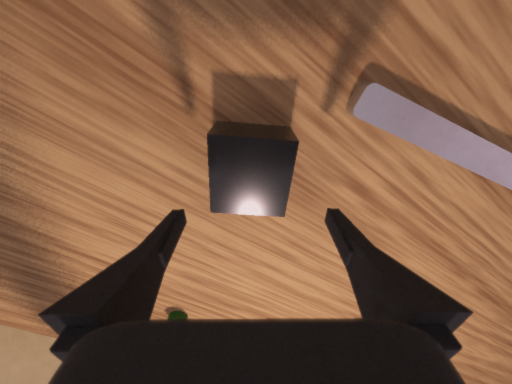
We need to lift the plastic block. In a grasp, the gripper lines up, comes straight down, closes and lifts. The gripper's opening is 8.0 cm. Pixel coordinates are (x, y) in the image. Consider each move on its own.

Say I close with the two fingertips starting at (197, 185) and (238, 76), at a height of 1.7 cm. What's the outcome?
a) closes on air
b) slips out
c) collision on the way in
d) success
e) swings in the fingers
b

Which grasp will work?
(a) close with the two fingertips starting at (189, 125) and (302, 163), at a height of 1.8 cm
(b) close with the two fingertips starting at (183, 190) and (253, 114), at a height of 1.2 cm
(a)

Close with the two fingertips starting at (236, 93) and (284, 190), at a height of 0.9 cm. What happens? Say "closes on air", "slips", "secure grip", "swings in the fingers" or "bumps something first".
bumps something first

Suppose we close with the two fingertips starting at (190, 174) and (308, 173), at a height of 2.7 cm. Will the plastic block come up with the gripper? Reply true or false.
true

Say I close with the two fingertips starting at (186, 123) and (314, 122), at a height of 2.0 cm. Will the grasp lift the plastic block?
No

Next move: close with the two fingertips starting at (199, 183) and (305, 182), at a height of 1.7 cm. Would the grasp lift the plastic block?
Yes

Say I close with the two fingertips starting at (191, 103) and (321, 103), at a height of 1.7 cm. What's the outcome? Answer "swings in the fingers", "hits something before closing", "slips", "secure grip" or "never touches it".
never touches it

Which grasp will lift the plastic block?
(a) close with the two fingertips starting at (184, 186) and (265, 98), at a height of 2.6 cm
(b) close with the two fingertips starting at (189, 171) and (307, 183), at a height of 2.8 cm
(b)

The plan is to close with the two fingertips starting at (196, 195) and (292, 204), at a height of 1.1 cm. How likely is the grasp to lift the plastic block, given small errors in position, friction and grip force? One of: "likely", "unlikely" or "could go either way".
could go either way
